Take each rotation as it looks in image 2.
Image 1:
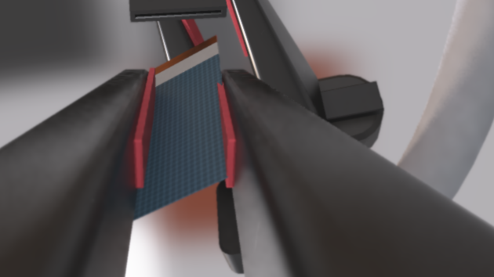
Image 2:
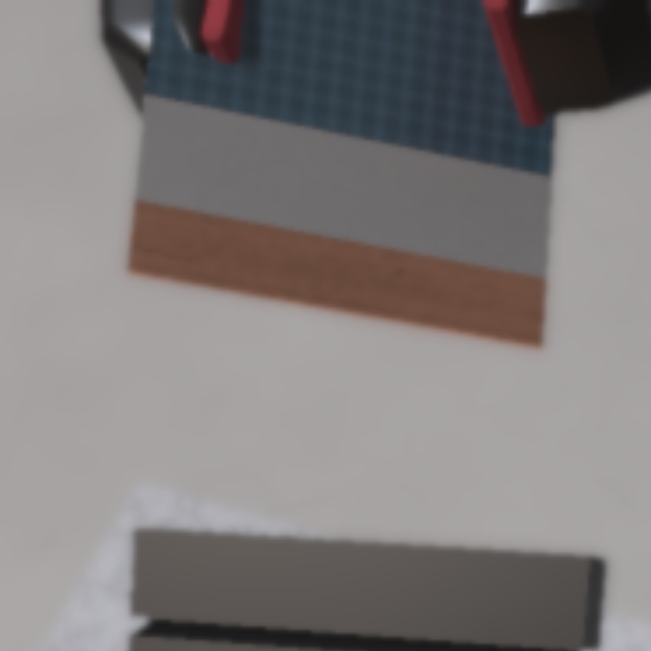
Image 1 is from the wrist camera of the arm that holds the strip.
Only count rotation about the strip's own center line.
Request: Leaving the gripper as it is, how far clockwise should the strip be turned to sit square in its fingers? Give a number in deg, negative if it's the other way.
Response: -31

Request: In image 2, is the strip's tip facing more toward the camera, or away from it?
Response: Toward

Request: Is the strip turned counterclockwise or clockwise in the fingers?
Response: Clockwise
